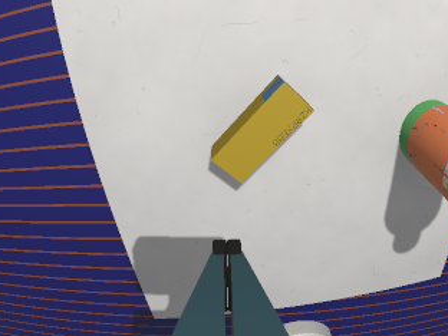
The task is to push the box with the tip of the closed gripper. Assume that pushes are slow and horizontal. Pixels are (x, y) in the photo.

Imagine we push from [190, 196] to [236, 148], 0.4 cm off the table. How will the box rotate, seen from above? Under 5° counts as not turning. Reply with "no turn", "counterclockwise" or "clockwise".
no turn
